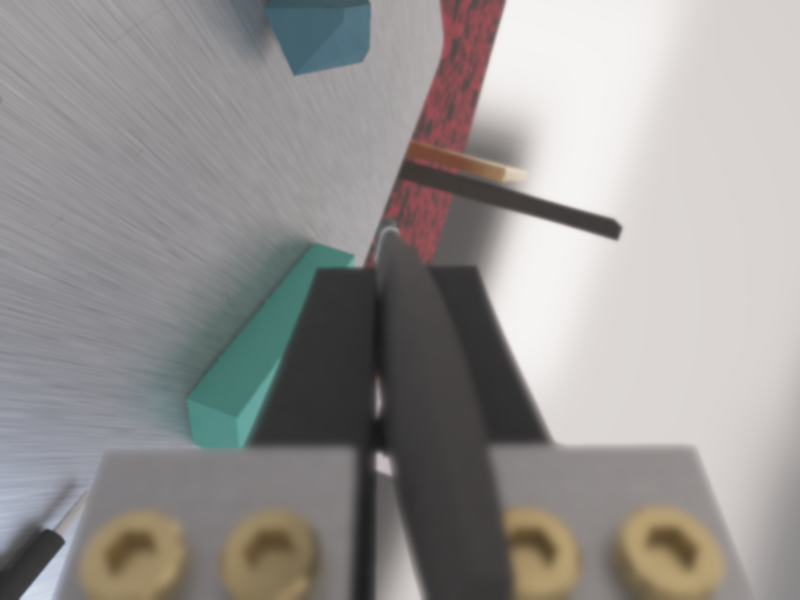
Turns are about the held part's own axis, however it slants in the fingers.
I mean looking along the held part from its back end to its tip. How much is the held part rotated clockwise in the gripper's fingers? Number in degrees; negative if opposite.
14
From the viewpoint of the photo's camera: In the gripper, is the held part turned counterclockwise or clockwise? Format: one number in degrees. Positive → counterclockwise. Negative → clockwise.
-14
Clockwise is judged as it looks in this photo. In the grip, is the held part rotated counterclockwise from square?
No
